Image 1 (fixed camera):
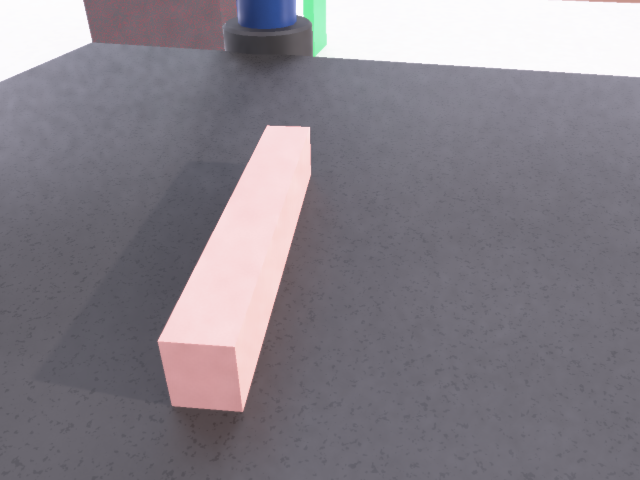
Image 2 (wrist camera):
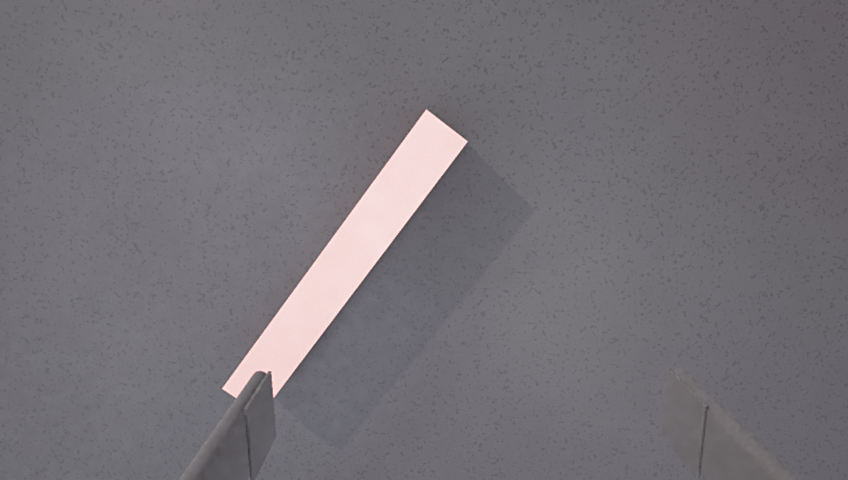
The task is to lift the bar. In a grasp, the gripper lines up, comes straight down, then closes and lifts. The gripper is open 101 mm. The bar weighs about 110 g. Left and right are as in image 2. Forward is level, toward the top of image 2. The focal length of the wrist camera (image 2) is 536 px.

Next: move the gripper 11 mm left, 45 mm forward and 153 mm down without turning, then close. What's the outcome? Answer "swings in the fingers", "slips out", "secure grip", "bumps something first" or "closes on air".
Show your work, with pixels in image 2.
Open fingertips: [329, 175] and [523, 173]
Their height above the table: 4 mm
Way in: clear.
The fingers overlap it by 25 mm from their tips.
Width at the pads: 46 mm
Once gripped, the pads press on it head-on.
Weight: about 110 g
Center of mass: [343, 264], 57 mm horizontally from the middle of where it's gripped
The pads can hold that.
Answer: secure grip

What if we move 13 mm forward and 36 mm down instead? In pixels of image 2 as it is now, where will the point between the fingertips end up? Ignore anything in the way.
[460, 308]

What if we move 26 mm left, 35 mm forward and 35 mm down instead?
[379, 241]

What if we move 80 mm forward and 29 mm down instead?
[465, 91]

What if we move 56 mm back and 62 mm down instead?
[454, 452]
